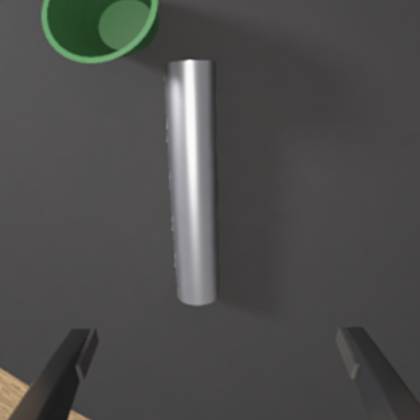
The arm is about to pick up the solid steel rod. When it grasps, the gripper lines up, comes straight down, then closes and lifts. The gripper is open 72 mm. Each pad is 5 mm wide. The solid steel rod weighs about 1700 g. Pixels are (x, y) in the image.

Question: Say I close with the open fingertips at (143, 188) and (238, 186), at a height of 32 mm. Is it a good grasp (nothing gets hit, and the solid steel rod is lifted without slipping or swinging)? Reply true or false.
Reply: false
